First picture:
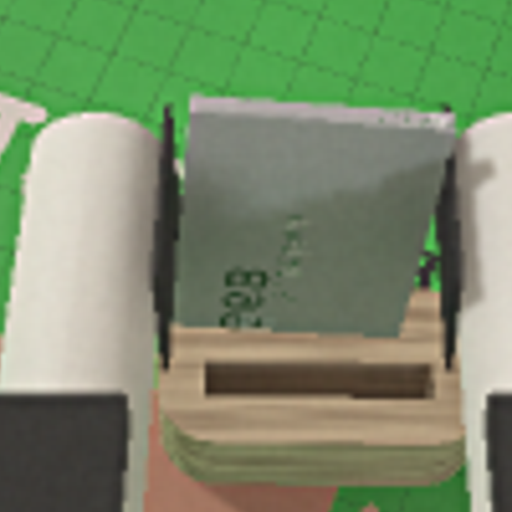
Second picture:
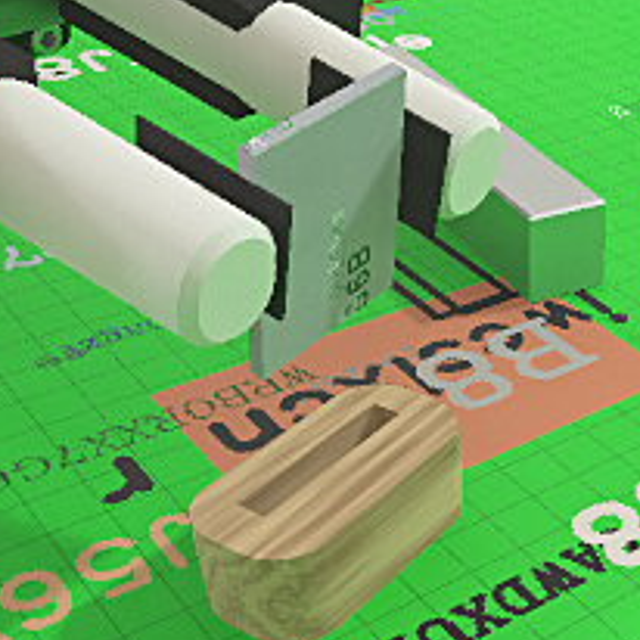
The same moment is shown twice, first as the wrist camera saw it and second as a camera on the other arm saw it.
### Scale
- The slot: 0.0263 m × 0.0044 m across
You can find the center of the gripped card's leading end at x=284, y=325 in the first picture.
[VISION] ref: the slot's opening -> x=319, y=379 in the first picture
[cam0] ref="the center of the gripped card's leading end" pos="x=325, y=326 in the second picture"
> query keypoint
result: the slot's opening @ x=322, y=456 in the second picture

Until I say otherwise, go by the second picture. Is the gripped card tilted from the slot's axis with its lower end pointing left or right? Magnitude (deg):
6 deg left
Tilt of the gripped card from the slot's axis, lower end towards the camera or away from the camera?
Away
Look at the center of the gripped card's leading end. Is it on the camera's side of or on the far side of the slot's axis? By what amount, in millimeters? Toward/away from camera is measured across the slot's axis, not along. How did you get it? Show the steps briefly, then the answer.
The second picture: lower end at x=325, y=326, slot at x=322, y=456
The first picture: lower end at x=284, y=325, slot at x=319, y=379
Let g be the gap along the axis, d the offset away from the second picture's camera, and s the offset to the right in the second picture
s ≈ 2.5 mm
In the second picture it looks 16.1 mm out along the axis: 0.8 g + 0.6 d - 0.01 s = 16.1
In the first picture it looks 5.1 mm out along the axis: 0.38 g - 0.74 d + 0.56 s = 5.1
Solving: g = 17.3 mm, d = 3.9 mm
=> 3.9 mm to the far side
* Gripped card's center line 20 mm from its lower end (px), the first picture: x=308, y=199
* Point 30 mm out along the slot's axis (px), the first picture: x=335, y=262
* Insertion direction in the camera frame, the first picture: [-0.05, 0.48, 0.88]
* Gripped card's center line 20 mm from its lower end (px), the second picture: x=326, y=197
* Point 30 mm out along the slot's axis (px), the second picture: x=292, y=251
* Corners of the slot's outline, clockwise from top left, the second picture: x=236, y=504, x=374, y=403, x=399, y=413, x=264, y=516
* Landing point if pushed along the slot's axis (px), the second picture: x=339, y=437
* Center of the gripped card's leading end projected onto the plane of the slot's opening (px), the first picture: x=279, y=387
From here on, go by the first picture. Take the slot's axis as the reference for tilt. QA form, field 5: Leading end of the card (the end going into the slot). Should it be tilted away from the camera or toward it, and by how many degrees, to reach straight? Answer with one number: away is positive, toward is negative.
13°
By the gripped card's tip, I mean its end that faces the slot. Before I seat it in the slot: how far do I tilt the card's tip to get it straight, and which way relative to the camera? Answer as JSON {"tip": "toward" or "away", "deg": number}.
{"tip": "away", "deg": 13}
